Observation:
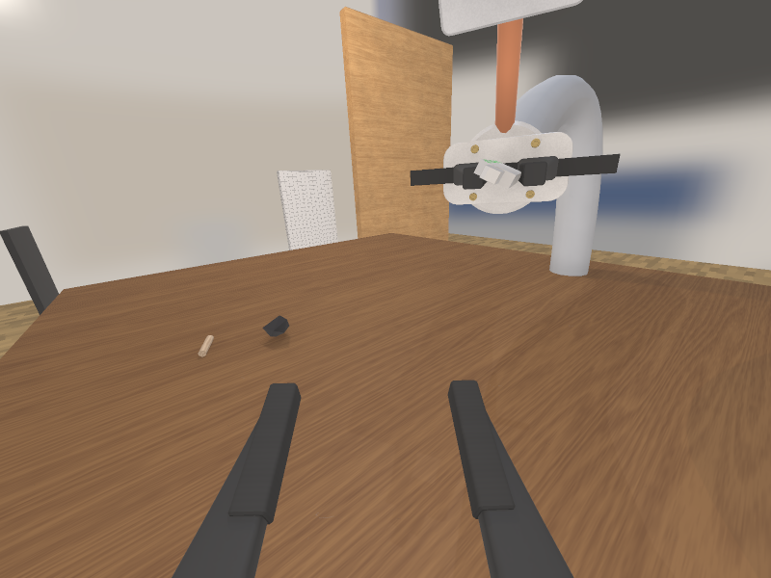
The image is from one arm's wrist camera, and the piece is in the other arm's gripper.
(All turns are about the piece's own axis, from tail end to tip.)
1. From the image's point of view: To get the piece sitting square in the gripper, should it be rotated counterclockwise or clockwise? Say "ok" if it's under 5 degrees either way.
counterclockwise
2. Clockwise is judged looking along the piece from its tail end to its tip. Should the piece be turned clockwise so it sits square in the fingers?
yes
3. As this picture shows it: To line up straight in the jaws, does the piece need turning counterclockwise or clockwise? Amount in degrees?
27 degrees counterclockwise
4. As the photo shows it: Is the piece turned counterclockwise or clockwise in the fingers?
clockwise
